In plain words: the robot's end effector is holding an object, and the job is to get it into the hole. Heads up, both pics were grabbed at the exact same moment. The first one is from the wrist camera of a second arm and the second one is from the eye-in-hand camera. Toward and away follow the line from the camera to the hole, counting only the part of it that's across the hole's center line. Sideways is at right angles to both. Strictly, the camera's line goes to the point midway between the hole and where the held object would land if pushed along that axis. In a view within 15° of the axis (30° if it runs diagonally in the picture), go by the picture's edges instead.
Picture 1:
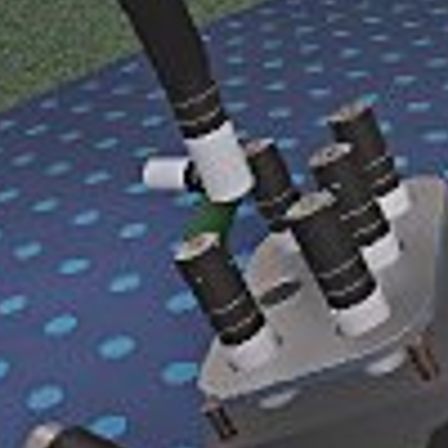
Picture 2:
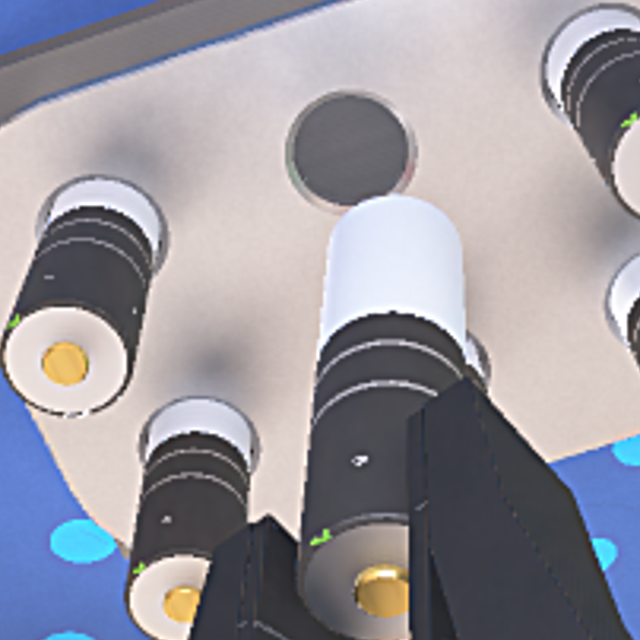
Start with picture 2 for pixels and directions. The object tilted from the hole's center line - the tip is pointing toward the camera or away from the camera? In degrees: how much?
8 degrees toward
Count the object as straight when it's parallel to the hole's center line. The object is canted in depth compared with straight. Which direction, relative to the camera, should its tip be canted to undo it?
Away from the camera
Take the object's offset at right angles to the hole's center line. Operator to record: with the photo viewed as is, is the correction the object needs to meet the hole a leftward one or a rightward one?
Leftward
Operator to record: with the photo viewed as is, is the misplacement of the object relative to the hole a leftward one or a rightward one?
Rightward
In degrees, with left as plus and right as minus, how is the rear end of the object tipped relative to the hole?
+6°
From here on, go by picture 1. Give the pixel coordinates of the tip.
(231,189)
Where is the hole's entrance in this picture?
(278,291)
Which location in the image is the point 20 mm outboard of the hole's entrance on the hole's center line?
(249,236)
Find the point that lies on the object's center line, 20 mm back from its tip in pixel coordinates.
(207,131)
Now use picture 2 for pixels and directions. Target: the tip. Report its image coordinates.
(395,252)
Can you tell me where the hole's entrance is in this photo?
(351,154)
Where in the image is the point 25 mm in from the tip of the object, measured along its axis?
(391,393)
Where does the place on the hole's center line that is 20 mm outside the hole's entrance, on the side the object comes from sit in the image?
(359,211)
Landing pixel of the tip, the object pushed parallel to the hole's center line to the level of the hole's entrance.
(376,148)
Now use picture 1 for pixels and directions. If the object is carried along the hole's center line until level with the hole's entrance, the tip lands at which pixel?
(281,285)
